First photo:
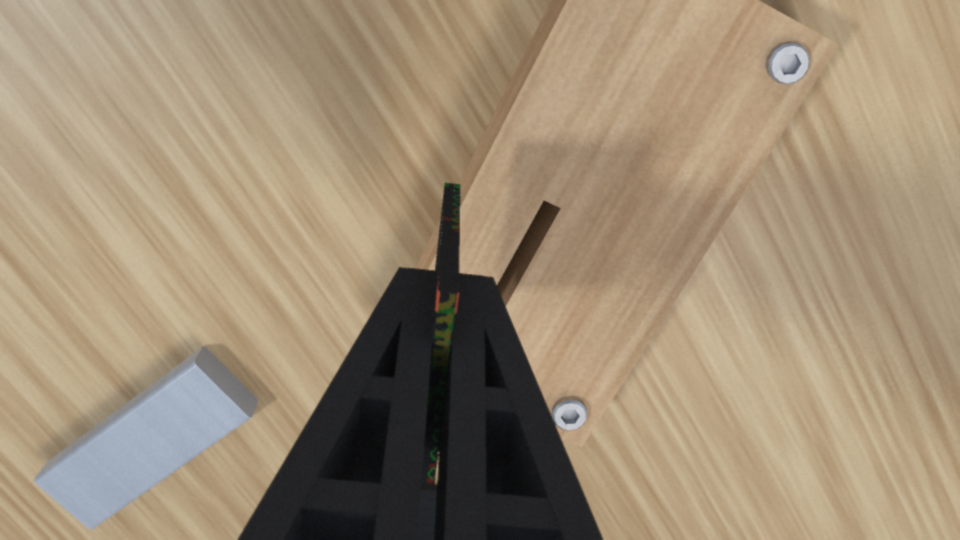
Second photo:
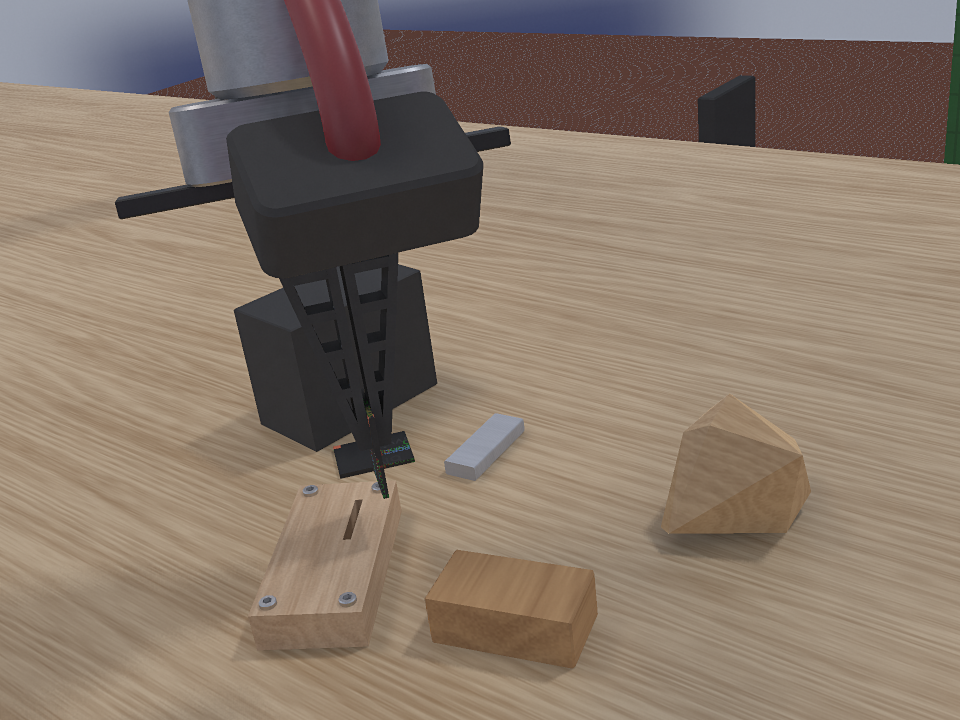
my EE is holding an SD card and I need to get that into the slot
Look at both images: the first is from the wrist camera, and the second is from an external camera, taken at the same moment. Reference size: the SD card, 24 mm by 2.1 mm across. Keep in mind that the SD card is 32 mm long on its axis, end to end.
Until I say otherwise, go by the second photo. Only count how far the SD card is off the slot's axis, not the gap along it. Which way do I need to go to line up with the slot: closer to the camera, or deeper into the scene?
Deeper into the scene.
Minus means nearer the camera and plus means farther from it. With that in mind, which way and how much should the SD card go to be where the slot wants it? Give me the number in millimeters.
+6 mm
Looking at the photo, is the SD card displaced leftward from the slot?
No
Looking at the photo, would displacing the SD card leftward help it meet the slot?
Yes
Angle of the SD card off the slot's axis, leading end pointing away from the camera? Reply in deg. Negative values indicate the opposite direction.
-2
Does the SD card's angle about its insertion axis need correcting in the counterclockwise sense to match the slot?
No.
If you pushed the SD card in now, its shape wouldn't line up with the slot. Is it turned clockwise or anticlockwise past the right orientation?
It's turned anticlockwise past it.
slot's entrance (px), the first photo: (515, 271)
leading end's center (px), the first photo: (442, 265)
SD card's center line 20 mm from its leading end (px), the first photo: (439, 337)
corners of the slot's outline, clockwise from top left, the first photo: (543, 200), (560, 208), (488, 337), (471, 330)
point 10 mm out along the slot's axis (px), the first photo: (519, 297)
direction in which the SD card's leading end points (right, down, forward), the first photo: [-0.02, -0.42, 0.91]
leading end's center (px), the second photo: (380, 482)
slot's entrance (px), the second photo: (353, 519)
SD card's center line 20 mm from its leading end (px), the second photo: (371, 433)
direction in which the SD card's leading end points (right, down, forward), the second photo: [0.12, 0.90, 0.42]
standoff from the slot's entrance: 17 mm
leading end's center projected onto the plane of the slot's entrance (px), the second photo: (388, 521)
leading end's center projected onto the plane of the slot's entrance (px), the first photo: (444, 222)
